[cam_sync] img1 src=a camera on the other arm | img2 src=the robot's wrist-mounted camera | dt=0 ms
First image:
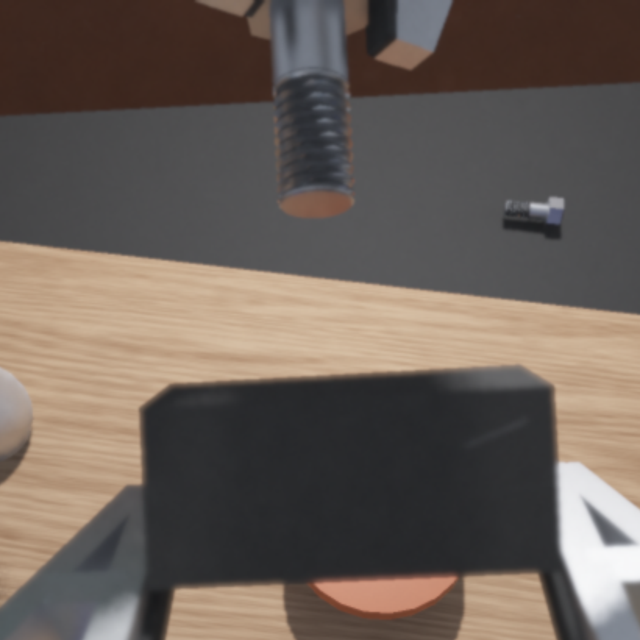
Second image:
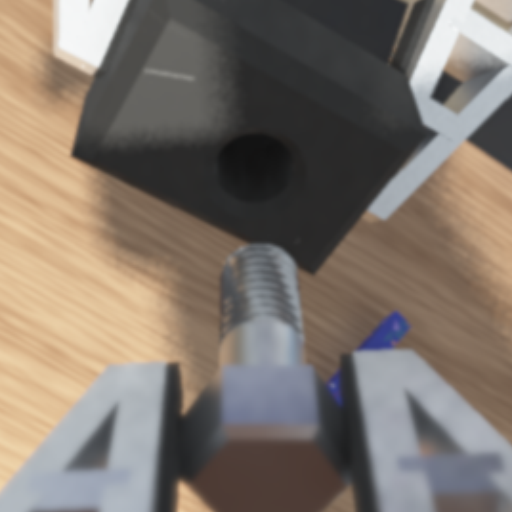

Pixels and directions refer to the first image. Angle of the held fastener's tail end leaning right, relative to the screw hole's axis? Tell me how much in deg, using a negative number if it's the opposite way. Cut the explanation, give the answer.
0

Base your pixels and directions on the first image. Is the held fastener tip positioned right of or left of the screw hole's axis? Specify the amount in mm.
0.0 mm

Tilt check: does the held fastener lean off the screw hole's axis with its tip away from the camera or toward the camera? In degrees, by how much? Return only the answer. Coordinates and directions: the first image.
0°
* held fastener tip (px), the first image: (316, 205)
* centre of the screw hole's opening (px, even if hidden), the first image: (325, 391)
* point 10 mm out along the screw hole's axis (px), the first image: (320, 293)
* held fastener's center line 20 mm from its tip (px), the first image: (307, 12)
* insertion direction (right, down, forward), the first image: [0.05, 1.00, -0.02]
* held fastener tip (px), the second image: (258, 274)
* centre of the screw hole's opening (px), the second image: (254, 175)
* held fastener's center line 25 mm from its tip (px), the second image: (266, 461)
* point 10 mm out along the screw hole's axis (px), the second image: (256, 223)
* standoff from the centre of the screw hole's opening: 19.1 mm
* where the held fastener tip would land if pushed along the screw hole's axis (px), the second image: (254, 175)
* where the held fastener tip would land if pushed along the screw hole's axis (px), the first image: (325, 391)
